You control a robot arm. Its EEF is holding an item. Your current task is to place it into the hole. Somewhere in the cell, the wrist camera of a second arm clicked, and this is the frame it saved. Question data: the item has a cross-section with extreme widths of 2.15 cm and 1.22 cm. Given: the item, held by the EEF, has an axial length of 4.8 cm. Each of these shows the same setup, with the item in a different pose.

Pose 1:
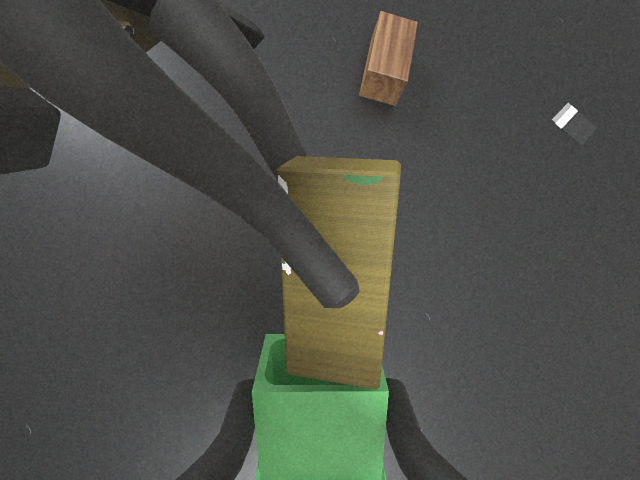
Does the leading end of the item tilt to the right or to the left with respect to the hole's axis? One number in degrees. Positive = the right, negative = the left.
0
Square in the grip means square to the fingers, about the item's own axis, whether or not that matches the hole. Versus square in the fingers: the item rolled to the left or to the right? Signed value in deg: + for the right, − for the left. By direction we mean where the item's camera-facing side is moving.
0
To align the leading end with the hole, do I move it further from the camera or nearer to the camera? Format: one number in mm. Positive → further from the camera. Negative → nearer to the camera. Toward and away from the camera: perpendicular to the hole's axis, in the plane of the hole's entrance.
5.3
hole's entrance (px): (320, 359)
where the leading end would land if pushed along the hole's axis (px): (335, 374)
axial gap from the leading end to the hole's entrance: 2.9 mm

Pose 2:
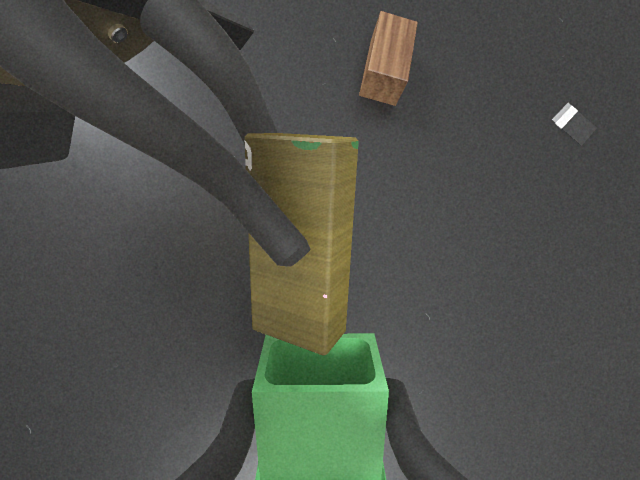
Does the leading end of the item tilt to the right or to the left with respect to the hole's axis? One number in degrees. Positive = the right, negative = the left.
-2
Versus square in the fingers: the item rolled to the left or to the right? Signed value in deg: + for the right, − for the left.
-12
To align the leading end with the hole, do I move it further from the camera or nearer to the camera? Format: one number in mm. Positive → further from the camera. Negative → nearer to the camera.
-2.3
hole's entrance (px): (320, 359)
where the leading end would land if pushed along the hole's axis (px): (299, 354)
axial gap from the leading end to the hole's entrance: 7.2 mm

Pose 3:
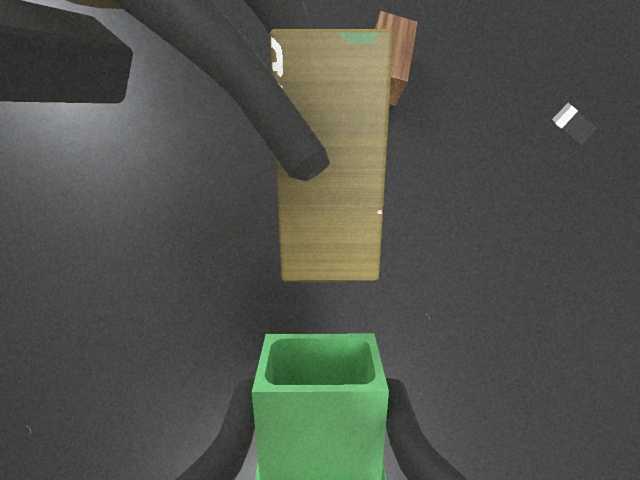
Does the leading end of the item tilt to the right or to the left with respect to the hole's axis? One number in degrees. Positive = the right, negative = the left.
0
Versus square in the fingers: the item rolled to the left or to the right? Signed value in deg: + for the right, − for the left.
27
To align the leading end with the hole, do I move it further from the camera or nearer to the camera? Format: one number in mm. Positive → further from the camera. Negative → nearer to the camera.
-0.7
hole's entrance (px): (320, 359)
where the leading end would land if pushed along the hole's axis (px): (328, 357)
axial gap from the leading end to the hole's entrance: 25.0 mm

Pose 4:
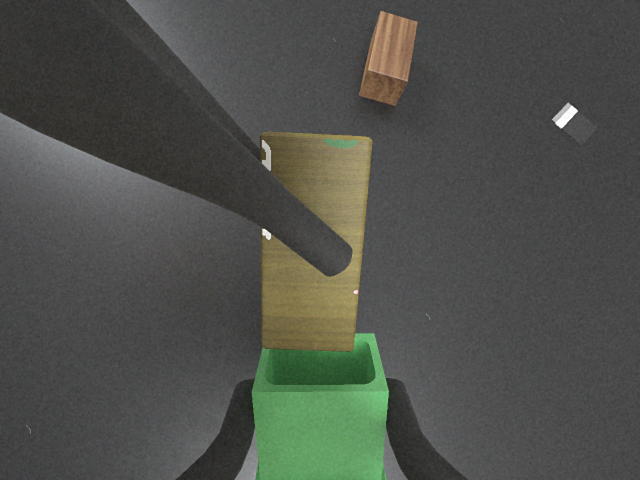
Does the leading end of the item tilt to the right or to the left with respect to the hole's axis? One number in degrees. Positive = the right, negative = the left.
-3
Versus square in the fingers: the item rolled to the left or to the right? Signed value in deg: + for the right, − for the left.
-16
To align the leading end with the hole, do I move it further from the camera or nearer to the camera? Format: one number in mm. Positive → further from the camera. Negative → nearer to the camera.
0.8
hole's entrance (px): (320, 359)
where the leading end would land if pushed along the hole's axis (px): (308, 361)
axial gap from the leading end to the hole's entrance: 7.6 mm

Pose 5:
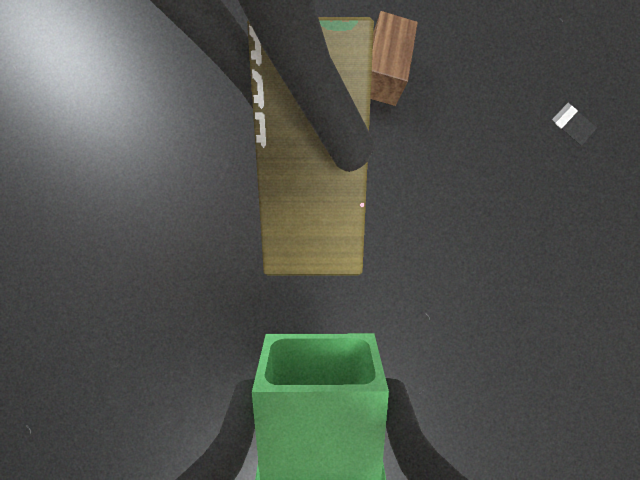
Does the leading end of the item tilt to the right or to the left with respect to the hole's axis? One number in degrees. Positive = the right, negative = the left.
0
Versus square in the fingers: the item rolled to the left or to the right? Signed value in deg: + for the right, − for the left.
-28
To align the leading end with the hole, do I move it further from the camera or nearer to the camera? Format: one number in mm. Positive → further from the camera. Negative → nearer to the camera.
-0.2
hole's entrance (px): (320, 359)
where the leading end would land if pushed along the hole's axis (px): (314, 359)
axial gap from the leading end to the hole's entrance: 26.7 mm

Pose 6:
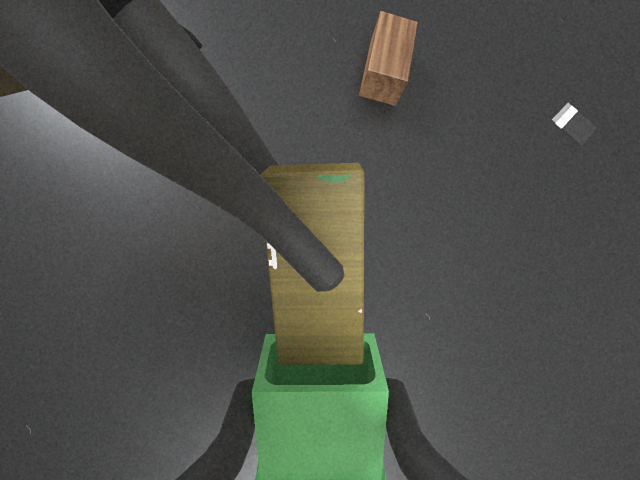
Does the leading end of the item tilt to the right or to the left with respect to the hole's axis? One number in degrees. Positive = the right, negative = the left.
2
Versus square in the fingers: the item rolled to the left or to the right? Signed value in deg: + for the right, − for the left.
-5
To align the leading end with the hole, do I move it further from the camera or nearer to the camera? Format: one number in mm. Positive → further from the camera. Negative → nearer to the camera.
-2.8
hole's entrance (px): (320, 359)
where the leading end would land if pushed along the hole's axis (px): (321, 352)
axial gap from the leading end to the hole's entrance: 0.6 mm

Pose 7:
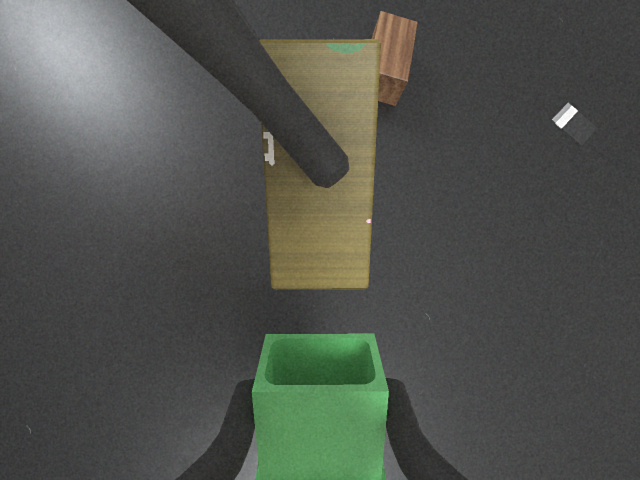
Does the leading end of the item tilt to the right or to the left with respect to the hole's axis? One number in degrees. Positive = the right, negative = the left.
0
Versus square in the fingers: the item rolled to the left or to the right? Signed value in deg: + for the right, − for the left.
0
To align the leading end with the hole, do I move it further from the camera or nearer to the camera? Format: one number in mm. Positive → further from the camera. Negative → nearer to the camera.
0.0
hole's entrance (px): (320, 359)
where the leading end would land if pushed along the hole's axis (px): (320, 359)
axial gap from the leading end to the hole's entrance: 23.3 mm

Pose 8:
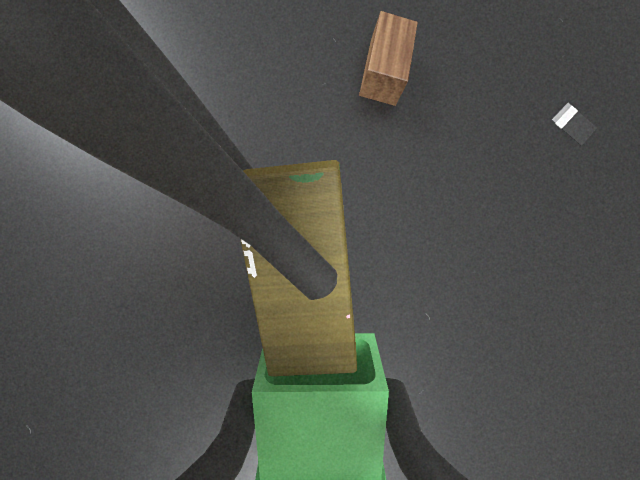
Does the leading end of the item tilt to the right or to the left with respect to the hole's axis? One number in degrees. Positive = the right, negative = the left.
6
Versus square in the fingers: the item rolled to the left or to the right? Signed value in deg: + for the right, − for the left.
-17
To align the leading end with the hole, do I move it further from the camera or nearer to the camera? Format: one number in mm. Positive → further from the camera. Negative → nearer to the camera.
1.5
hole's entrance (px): (320, 359)
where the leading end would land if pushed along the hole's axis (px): (314, 363)
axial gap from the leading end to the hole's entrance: 1.3 mm
